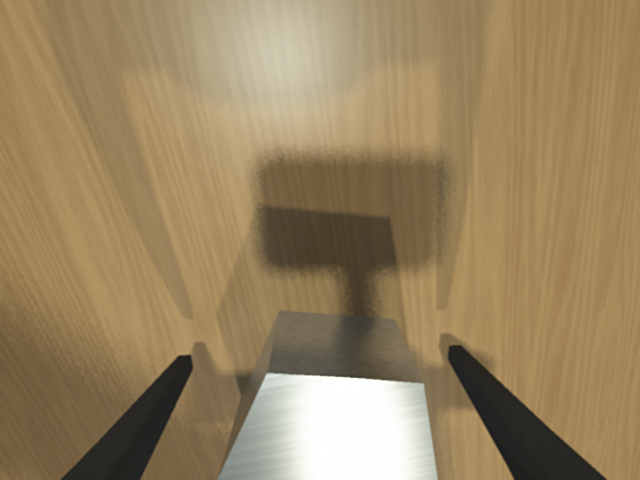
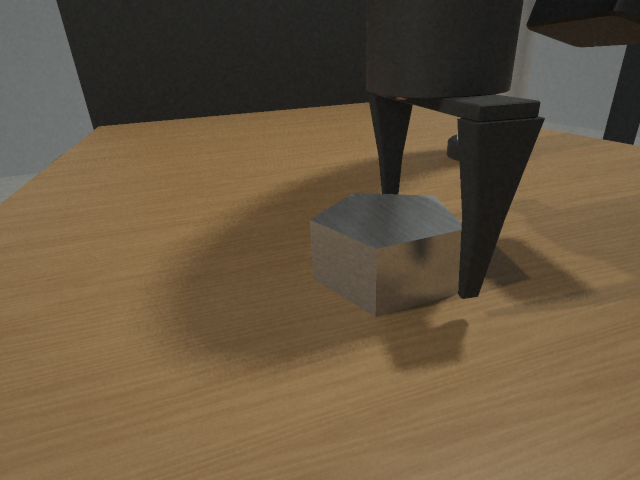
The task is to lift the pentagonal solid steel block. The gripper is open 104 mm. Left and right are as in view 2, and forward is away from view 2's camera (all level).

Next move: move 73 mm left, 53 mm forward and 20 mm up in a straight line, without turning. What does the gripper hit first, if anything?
The pentagonal solid steel block
